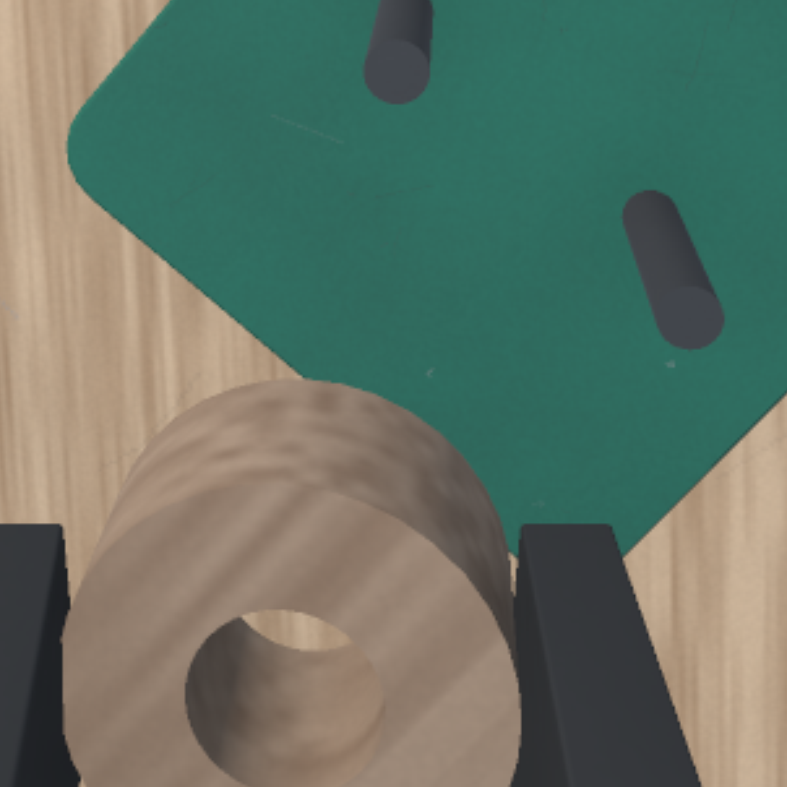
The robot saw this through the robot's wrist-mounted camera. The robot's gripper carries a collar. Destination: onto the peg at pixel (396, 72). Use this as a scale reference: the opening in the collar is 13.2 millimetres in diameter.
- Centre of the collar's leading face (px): (306, 569)
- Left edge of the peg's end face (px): (363, 66)
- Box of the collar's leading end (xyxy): [109, 378, 511, 754]
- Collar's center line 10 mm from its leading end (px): (291, 662)
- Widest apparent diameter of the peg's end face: 67 px
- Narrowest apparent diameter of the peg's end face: 64 px
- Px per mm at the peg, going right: 10.4
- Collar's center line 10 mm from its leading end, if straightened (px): (291, 663)
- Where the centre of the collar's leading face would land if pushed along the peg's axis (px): (342, 358)
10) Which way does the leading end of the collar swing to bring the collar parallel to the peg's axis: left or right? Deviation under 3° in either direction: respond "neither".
neither
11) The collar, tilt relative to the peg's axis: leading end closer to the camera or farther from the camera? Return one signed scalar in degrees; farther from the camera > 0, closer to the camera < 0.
0
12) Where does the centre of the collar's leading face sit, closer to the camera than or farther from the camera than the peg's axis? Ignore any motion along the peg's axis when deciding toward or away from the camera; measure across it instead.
Farther
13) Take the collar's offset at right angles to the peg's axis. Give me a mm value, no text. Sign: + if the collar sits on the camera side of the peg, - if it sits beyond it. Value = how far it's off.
-29.8
